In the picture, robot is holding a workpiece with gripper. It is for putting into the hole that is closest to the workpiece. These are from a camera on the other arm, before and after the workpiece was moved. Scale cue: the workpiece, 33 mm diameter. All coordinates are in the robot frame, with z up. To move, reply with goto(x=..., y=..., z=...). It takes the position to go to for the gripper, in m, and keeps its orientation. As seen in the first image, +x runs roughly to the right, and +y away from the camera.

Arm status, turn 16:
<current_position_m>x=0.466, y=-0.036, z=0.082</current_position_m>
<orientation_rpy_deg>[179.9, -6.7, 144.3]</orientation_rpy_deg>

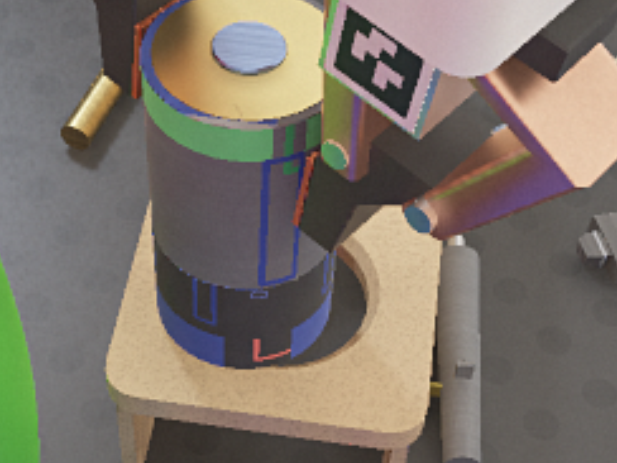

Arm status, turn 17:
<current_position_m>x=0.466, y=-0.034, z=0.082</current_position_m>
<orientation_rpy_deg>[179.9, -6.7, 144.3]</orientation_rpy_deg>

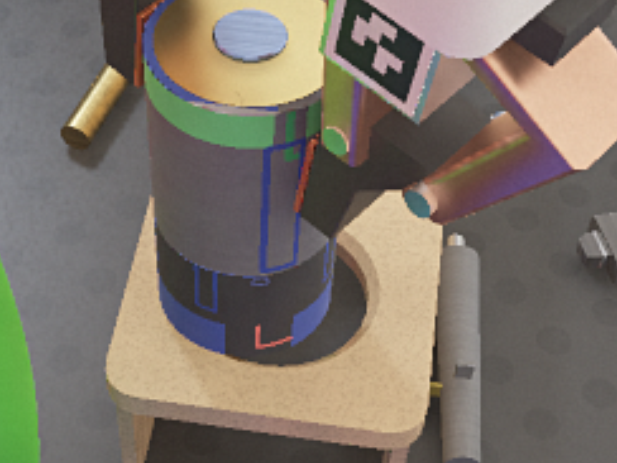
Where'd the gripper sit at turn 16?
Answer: x=0.466, y=-0.036, z=0.082

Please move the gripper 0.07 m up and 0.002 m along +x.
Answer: goto(x=0.468, y=-0.034, z=0.152)
